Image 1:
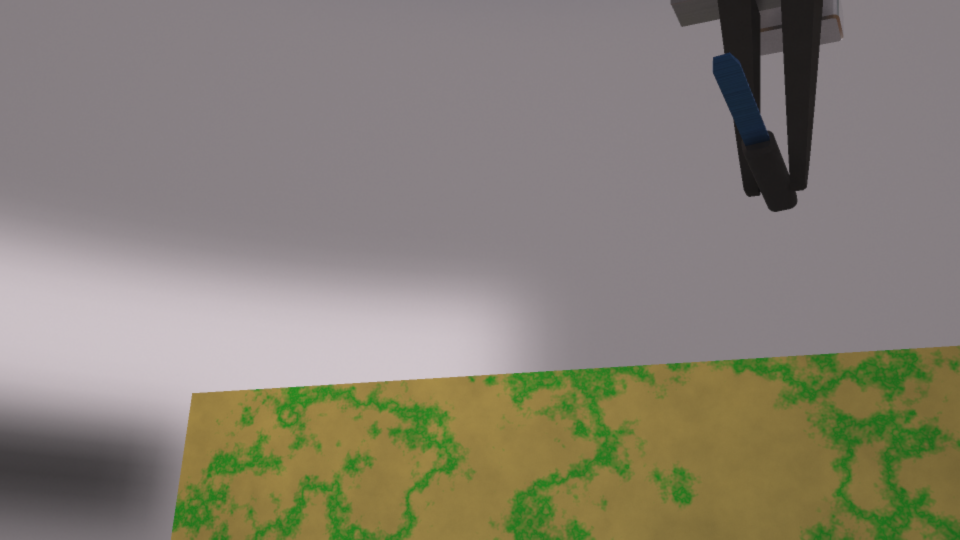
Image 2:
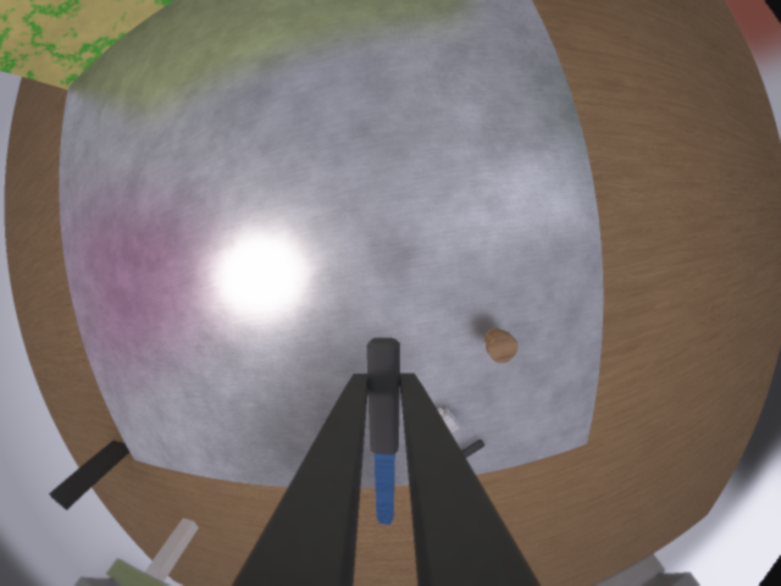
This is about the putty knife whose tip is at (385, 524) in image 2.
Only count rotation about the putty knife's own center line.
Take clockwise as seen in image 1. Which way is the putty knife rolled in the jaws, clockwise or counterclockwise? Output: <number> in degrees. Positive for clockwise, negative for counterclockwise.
-6
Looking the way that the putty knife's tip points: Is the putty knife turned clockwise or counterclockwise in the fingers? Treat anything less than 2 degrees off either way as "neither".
Clockwise
